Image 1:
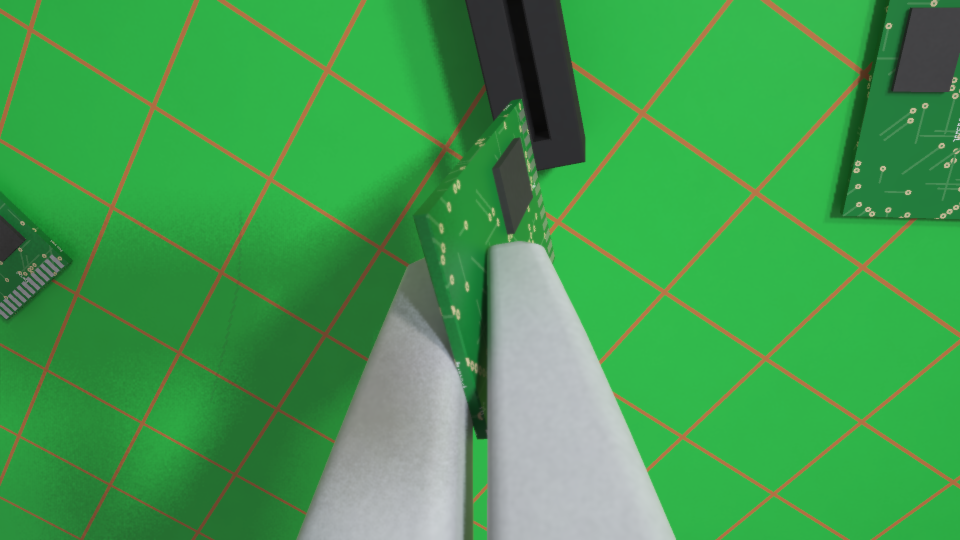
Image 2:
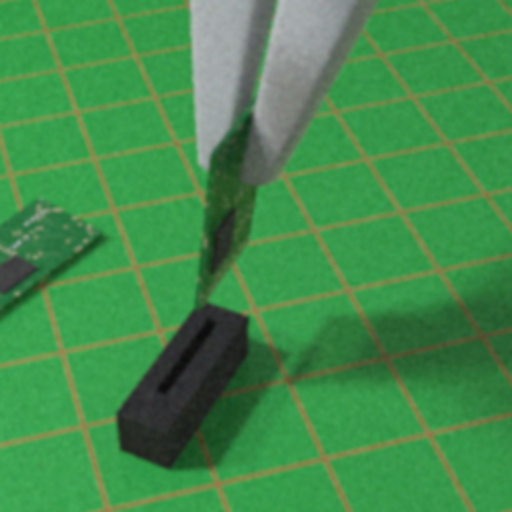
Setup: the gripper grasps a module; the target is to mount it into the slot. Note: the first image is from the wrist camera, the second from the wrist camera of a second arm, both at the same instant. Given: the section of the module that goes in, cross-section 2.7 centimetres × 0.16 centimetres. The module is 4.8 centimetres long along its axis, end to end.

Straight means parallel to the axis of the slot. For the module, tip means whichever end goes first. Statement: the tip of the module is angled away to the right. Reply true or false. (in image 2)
false
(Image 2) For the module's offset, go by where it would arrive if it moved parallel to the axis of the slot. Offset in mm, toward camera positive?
-14.6 mm
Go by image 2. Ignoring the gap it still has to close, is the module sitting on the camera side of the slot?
No
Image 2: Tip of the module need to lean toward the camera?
Yes
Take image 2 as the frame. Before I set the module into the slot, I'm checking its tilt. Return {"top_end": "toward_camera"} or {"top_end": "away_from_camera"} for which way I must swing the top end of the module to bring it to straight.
{"top_end": "away_from_camera"}
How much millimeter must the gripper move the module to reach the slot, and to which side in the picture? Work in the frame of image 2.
8.7 mm to the left
